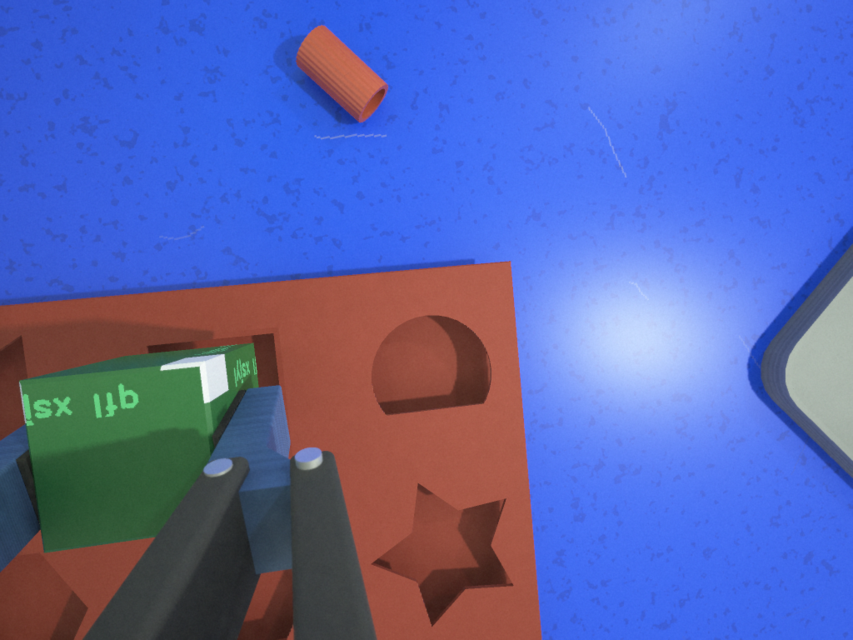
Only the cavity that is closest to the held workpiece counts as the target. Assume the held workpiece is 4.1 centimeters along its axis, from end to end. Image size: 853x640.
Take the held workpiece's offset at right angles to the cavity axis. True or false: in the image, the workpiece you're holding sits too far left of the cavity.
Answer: False

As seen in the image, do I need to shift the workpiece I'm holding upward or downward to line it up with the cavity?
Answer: downward
